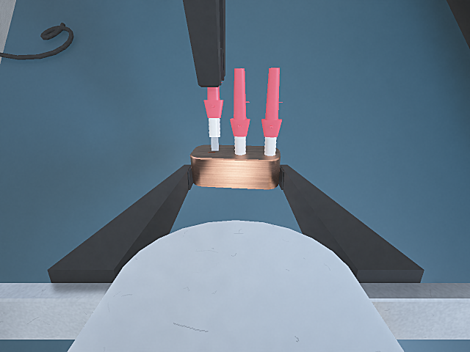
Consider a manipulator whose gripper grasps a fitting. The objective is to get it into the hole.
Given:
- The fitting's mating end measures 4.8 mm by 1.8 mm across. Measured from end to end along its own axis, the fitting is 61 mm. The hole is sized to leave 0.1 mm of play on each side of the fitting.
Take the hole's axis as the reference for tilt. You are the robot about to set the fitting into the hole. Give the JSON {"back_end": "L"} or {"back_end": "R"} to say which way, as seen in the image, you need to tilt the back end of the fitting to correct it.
{"back_end": "L"}
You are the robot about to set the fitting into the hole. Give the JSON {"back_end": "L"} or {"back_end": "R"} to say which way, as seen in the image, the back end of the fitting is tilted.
{"back_end": "R"}
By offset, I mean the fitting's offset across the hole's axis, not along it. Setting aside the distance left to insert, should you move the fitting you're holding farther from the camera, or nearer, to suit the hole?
Farther
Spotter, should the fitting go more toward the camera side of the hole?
No
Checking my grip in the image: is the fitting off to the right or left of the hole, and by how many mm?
Right, 2.5 mm
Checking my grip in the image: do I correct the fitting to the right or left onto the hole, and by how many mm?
Left, 2.5 mm
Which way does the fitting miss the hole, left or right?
right
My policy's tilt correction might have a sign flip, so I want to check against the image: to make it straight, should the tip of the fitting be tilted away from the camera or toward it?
The tip should be tilted away from the camera.
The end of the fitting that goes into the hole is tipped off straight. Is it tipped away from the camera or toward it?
toward
